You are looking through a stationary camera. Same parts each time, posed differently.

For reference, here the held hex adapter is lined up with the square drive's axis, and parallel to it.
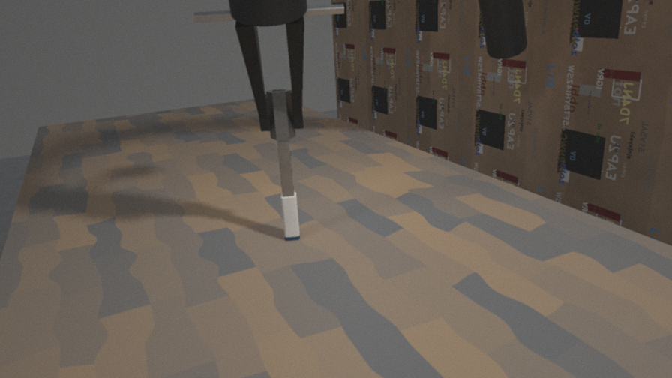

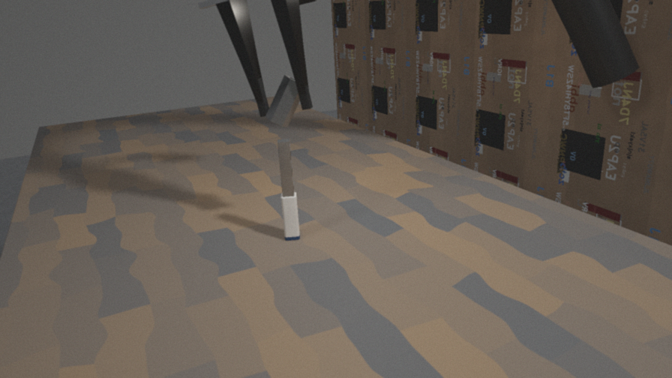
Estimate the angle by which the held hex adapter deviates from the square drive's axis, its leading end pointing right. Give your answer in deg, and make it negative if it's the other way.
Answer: -30

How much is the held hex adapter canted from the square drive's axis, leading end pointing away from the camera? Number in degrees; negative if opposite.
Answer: 0

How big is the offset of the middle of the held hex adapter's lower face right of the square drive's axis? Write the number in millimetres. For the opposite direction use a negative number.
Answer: -5.7

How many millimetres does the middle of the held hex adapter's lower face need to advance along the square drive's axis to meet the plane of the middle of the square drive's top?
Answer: 15.7 mm

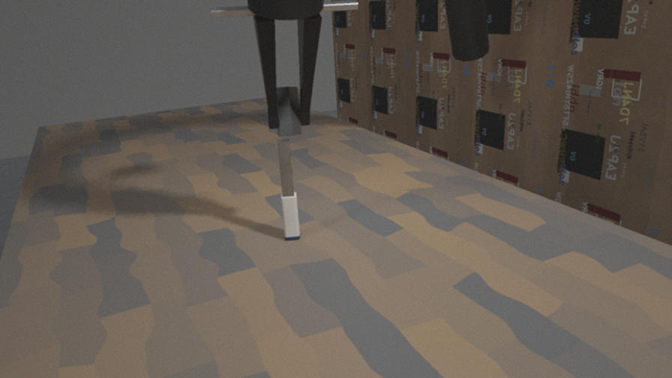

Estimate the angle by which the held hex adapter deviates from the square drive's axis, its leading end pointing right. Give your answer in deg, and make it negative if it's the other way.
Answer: -1

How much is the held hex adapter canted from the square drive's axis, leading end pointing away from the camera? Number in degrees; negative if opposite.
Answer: -14

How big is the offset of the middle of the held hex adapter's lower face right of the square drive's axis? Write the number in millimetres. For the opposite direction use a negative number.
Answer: 6.8

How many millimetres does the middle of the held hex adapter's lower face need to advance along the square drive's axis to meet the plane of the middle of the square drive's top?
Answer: 4.9 mm

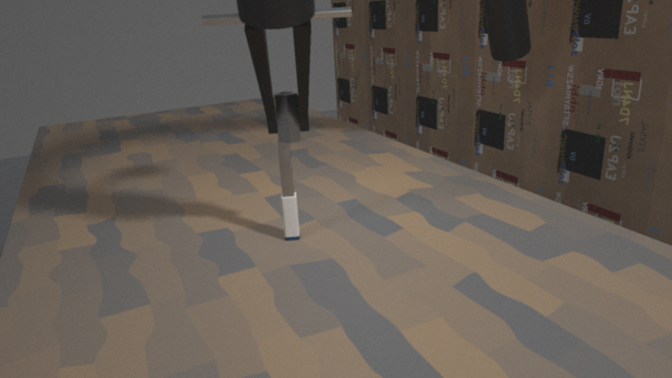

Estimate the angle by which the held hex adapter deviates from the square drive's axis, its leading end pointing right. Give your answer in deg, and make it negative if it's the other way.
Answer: 0

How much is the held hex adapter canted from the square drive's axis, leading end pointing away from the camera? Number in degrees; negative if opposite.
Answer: 0

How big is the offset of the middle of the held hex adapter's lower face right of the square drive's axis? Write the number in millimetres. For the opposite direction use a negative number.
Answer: 6.3

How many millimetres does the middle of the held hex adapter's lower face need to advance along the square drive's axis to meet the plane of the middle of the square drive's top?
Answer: 0.1 mm
